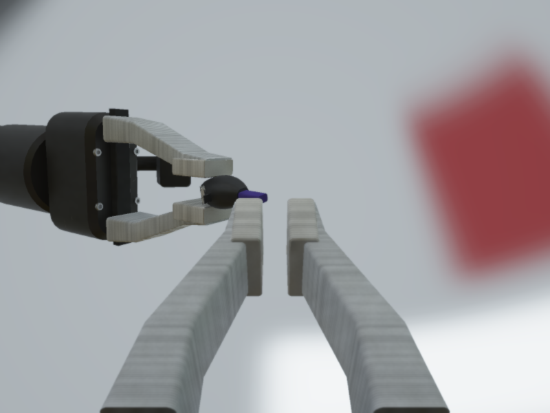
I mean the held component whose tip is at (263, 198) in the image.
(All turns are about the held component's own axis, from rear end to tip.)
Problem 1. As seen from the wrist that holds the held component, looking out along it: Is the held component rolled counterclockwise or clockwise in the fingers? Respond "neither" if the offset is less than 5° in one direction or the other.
Clockwise
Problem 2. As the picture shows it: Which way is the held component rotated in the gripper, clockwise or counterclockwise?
Counterclockwise
